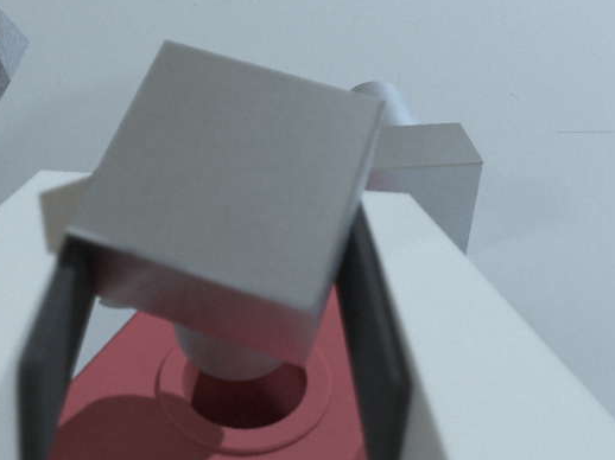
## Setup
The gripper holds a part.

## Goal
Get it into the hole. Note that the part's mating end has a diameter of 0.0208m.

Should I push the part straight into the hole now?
No. Tilt the part's rear end 25° further from the camera, pivoting on its tip. Shift the part 1.1 mm to the right. Then slide it straight in.
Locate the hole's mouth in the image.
(244, 378)
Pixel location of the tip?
(238, 315)
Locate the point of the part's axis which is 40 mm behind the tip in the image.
(233, 190)
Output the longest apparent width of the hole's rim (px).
125 px
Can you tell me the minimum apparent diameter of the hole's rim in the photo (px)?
96 px
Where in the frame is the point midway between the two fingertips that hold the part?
(223, 220)
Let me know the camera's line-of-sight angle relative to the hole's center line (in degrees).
42°
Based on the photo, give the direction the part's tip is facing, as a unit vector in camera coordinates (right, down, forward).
[0.00, 0.53, 0.85]
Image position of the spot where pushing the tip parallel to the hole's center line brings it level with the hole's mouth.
(238, 380)
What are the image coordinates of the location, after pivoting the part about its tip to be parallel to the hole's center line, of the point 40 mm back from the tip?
(238, 94)
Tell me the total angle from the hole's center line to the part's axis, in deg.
25°
